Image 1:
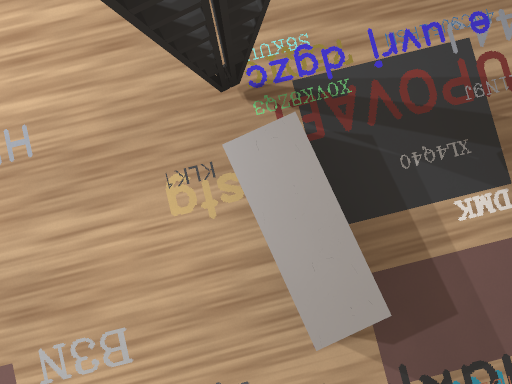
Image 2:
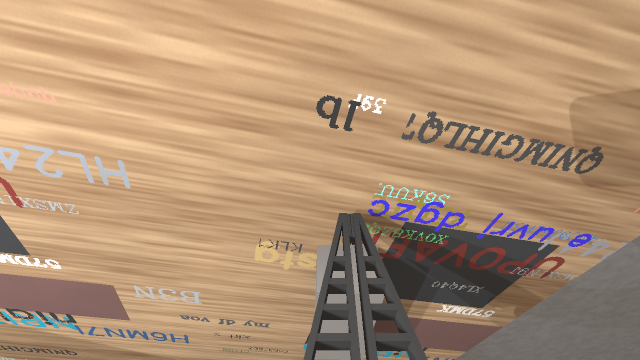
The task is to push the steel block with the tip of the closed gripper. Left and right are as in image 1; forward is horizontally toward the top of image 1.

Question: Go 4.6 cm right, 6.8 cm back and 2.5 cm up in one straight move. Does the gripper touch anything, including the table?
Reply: Yes.
